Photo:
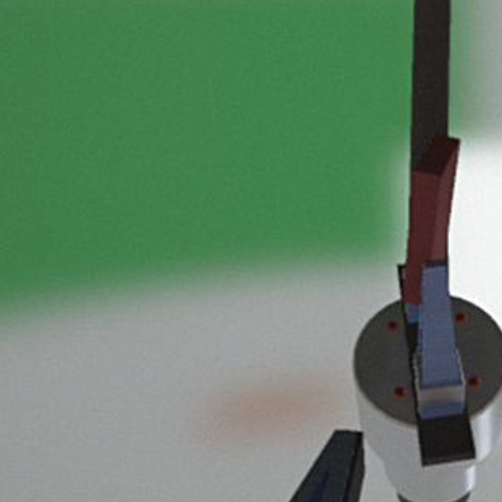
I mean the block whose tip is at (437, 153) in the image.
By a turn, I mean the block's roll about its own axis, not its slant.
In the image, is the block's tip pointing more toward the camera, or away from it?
toward
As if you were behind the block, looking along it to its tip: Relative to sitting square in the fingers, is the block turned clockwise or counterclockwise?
counterclockwise
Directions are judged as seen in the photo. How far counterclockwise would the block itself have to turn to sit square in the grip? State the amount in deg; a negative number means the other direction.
26
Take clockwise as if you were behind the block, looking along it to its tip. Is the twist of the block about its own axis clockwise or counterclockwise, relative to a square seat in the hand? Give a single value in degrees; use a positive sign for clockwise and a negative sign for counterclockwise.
-26
